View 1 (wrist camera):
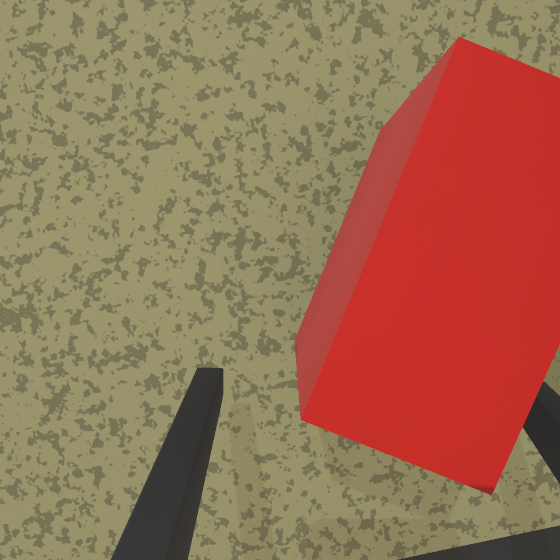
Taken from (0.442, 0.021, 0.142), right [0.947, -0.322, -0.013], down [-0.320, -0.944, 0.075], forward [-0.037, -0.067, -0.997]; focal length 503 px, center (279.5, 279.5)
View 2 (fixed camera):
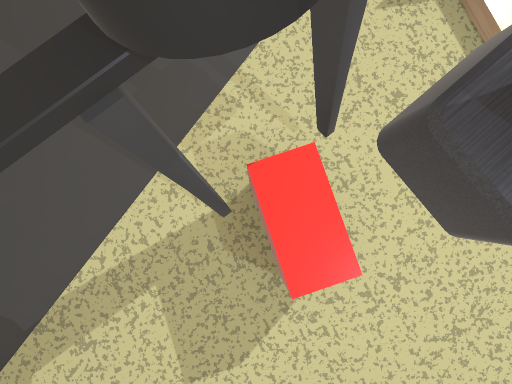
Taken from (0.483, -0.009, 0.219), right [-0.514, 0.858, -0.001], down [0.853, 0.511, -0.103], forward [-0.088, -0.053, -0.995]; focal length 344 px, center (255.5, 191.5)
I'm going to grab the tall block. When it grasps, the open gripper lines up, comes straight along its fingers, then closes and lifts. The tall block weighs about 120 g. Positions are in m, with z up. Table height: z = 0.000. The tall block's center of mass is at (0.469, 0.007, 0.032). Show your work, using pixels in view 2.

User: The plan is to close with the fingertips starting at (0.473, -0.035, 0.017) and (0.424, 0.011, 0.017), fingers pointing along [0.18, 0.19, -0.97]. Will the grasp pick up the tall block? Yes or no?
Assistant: Open fingertips: (227, 190) and (335, 159)
Their height above the table: 0.017 m
Way in: clear.
The fingers overlap it by 0.033 m from their tips.
Width at the pads: 0.032 m
Once gripped, the pads press on it head-on.
Weight: about 120 g
Center of mass: (295, 220)
The pads can hold that.
Answer: Yes
